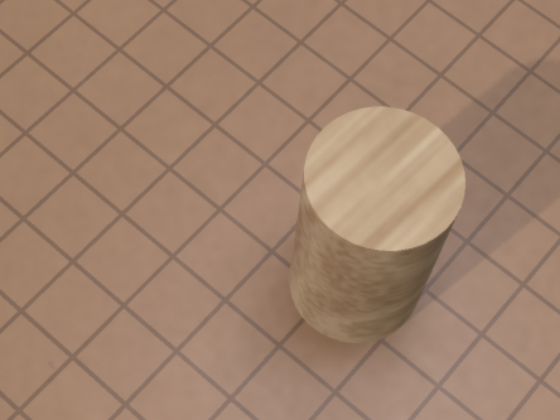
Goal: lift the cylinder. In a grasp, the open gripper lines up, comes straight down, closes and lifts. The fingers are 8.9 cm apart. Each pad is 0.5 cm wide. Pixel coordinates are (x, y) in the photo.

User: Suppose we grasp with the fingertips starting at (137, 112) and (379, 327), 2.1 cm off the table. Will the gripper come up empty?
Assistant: Yes.
